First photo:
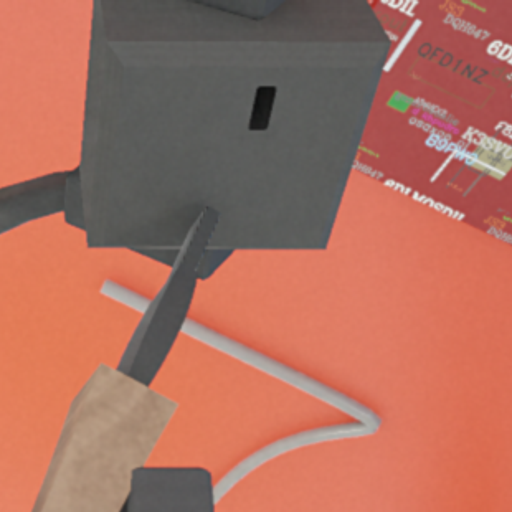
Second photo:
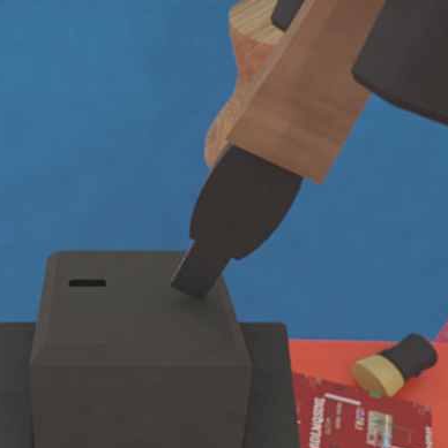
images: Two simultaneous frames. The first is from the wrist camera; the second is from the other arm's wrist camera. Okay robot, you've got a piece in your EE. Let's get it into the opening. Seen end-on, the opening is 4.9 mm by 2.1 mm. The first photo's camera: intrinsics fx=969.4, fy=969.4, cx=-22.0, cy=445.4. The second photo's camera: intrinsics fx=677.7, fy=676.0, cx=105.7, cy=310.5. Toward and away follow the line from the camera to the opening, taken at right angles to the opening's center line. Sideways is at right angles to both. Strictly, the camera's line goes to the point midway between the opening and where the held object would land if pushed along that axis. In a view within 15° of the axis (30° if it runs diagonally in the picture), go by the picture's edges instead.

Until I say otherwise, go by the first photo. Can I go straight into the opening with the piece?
No. Tilt the piece's tail end 28.4° right and 4.3° toward the camera, pivoting on its tip. Roll it 17.2° counterclockwise, as seen from its tail end. Shift the piece 9 mm right and 10 mm toward the camera. Then guide it straight in.
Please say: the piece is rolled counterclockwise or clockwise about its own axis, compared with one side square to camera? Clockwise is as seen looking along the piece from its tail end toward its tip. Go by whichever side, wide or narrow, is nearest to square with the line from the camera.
Clockwise
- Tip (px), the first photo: (206, 220)
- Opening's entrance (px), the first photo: (262, 108)
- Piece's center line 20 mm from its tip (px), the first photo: (142, 360)
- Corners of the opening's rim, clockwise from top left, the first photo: (257, 85), (277, 86), (267, 130), (247, 130)
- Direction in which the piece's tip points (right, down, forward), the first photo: [0.42, -0.81, 0.40]
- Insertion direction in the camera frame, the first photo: [0.02, -0.74, 0.67]
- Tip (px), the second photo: (188, 289)
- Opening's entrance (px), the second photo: (87, 283)
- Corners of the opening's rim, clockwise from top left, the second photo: (69, 279), (106, 279), (106, 287), (68, 287)
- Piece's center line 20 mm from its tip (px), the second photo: (256, 176)
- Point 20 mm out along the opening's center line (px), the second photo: (85, 131)
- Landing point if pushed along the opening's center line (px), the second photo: (187, 297)
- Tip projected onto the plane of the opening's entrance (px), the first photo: (204, 214)
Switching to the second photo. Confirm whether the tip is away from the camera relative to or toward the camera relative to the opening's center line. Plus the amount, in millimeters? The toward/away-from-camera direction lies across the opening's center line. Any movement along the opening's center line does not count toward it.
3 mm toward
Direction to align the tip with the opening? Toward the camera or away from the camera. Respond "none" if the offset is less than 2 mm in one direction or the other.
Away
